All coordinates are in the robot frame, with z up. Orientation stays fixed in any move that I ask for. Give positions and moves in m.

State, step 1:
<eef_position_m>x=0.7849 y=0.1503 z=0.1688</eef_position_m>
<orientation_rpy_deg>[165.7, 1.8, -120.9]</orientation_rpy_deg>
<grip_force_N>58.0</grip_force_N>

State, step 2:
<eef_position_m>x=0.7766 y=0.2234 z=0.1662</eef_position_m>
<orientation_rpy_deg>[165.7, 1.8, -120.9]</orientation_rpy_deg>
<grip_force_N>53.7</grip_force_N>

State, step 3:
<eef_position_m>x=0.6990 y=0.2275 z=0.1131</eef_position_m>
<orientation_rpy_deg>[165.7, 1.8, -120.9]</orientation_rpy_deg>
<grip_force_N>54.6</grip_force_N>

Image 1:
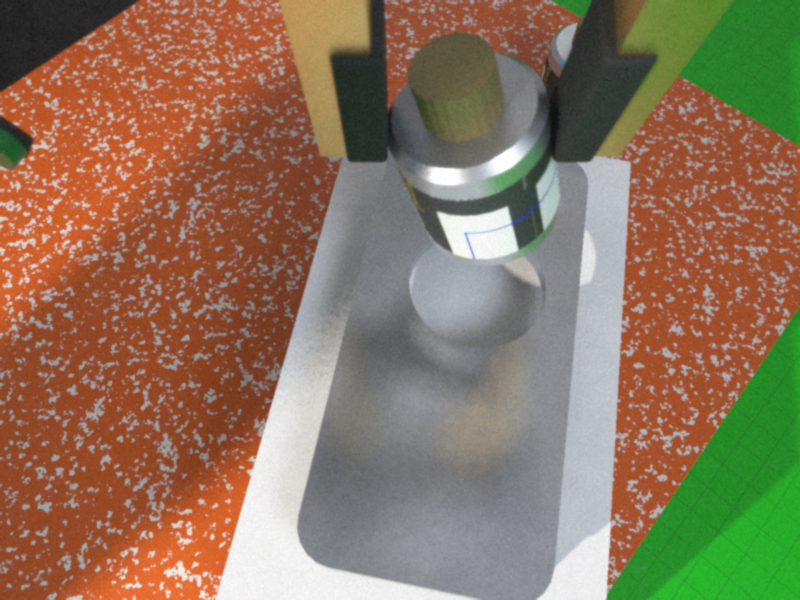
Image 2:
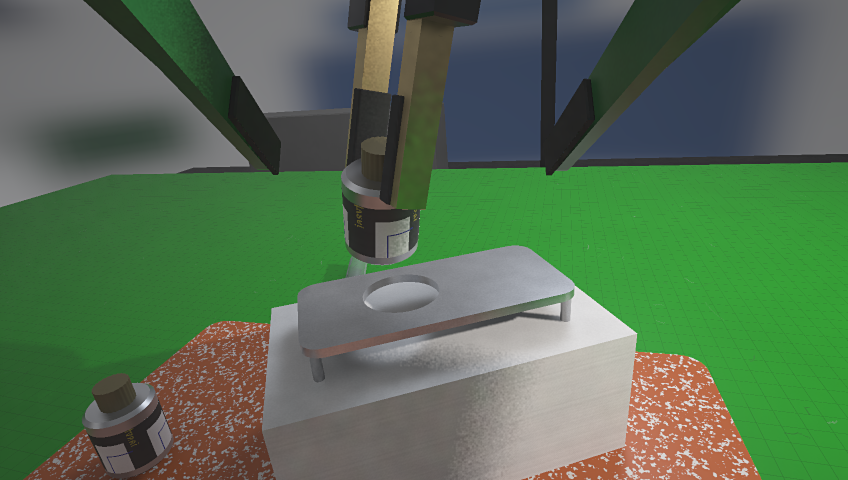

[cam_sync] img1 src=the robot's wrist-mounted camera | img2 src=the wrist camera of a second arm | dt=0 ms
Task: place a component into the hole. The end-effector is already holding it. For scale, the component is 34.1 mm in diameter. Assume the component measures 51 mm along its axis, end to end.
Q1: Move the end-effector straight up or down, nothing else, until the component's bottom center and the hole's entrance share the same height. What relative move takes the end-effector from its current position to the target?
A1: x=0.0000 y=0.0000 z=-0.0278
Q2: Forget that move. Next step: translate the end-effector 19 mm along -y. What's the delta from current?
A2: x=0.0000 y=-0.0190 z=0.0000
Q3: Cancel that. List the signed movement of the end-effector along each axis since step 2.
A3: x=-0.0776 y=0.0041 z=-0.0531
